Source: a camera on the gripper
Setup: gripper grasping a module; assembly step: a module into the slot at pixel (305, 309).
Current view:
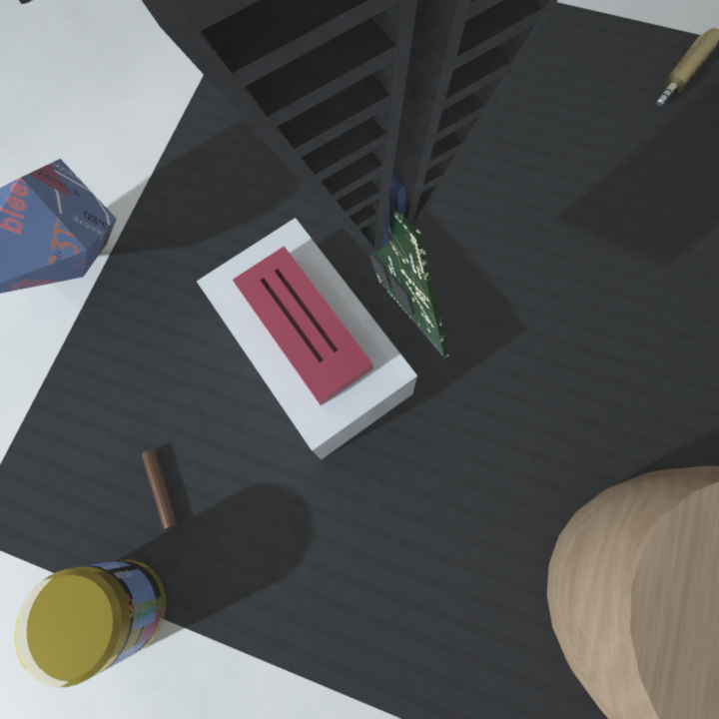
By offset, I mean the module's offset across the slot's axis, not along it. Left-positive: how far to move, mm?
38.5 mm
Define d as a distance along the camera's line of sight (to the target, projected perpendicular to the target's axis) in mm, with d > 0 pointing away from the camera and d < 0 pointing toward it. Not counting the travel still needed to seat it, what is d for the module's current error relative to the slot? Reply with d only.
-14.6
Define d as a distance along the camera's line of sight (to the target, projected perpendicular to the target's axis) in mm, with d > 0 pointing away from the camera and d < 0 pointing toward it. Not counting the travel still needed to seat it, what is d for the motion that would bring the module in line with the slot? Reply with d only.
14.6
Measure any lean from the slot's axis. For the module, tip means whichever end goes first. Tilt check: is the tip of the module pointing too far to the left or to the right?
right
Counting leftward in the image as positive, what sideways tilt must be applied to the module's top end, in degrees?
-10°
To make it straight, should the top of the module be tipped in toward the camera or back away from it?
It should be tipped 14 degrees in toward the camera.
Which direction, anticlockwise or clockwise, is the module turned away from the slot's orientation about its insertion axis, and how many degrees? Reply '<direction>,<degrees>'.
clockwise,3
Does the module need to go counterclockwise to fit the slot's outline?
Yes
